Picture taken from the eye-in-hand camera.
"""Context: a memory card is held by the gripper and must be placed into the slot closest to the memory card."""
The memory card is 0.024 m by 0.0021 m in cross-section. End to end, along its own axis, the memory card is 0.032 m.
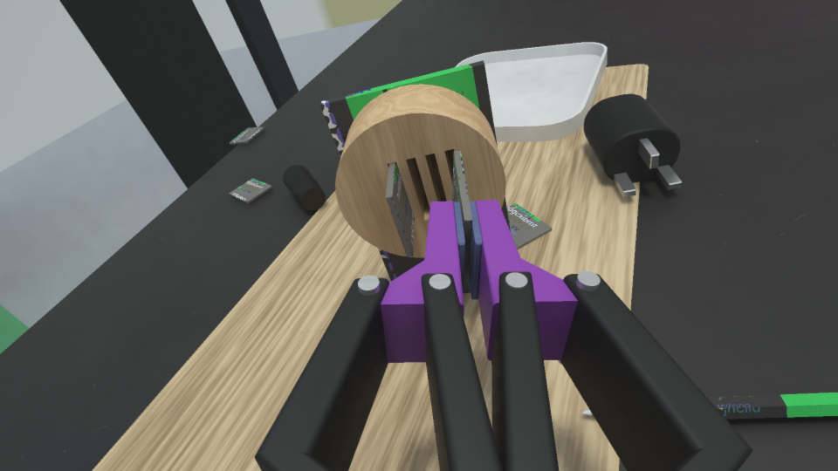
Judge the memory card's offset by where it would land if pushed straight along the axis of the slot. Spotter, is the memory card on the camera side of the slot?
Yes

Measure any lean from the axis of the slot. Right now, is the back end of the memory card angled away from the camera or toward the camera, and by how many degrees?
Away from the camera, 6 degrees

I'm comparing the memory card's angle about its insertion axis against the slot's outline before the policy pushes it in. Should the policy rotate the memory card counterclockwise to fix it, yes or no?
Yes.

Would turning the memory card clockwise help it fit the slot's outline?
No.

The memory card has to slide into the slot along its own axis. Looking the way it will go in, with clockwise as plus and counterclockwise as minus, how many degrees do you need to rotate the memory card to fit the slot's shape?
-12°
